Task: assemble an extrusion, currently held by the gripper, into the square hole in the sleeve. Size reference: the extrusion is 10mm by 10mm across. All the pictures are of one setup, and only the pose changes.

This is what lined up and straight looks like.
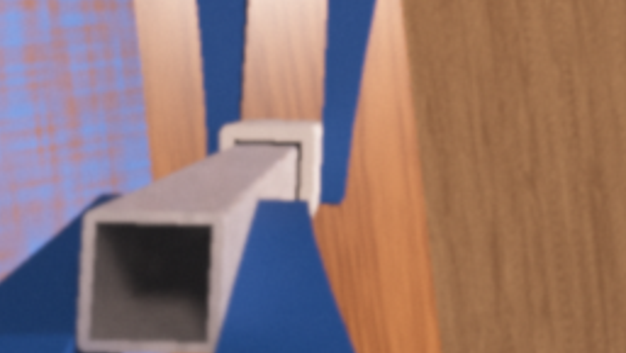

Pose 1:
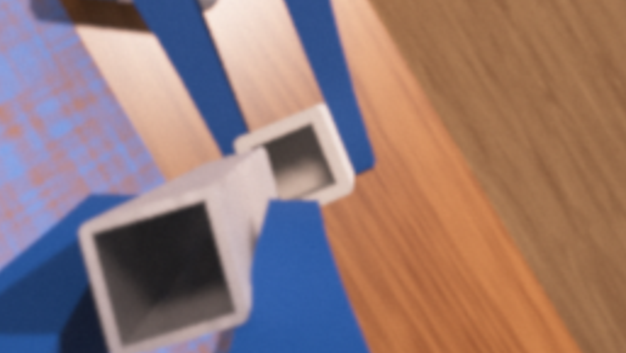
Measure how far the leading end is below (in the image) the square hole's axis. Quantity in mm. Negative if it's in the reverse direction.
2.6
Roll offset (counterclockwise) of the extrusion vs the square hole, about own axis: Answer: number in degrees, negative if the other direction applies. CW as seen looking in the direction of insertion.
-6
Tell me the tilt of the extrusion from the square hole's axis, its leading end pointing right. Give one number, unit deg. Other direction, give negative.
-2

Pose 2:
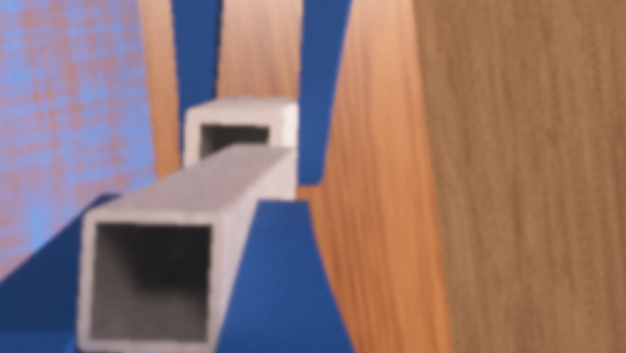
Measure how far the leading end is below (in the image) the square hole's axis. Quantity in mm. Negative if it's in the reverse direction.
2.8
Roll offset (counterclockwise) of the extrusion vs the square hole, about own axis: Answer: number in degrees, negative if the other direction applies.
0
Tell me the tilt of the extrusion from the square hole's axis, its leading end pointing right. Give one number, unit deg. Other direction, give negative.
-1

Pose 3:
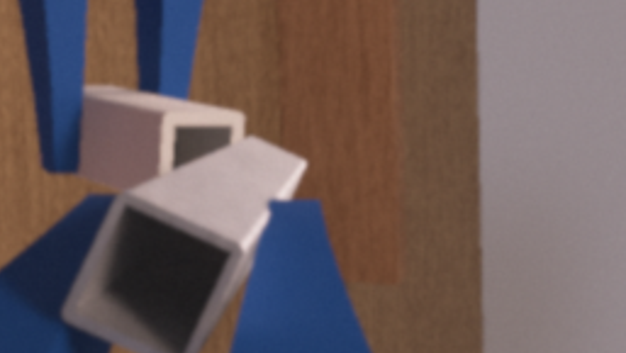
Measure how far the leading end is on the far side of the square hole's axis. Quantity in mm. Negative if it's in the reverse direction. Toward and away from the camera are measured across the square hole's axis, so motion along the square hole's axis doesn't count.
-1.3
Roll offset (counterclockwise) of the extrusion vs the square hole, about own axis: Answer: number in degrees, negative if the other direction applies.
-23

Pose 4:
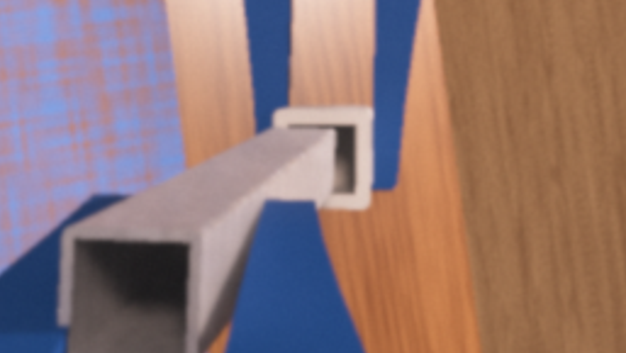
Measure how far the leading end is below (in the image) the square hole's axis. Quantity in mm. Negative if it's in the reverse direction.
0.1
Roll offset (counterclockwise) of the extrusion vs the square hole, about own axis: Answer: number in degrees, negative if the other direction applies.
-1
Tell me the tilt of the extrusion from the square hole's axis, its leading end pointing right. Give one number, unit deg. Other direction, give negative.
3
